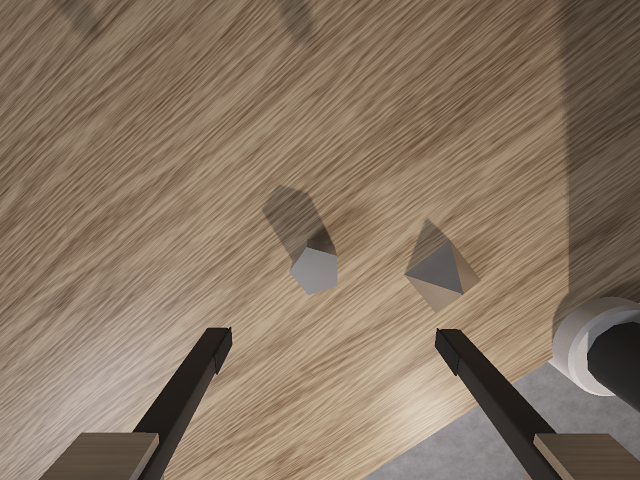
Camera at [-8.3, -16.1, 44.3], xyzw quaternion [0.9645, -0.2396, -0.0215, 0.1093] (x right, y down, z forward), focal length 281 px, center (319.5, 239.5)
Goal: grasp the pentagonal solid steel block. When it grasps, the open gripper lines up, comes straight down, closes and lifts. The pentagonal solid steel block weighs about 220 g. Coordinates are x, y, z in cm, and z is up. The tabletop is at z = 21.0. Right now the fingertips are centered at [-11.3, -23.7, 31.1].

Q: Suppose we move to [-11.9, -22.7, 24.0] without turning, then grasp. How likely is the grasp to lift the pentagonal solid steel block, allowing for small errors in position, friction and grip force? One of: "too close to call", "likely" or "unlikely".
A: too close to call

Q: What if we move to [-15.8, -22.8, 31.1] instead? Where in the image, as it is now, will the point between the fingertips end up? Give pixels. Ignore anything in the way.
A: [249, 359]

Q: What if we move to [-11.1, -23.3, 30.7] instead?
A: [333, 323]
